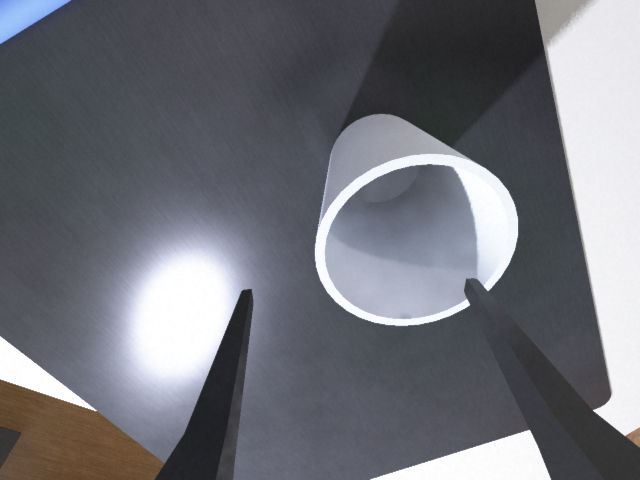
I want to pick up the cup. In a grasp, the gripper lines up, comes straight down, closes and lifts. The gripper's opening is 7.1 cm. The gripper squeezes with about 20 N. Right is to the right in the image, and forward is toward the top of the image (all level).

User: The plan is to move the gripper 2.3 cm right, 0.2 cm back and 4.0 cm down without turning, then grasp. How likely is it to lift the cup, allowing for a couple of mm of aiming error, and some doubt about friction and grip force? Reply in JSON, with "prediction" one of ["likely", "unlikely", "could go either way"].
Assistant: {"prediction": "unlikely"}
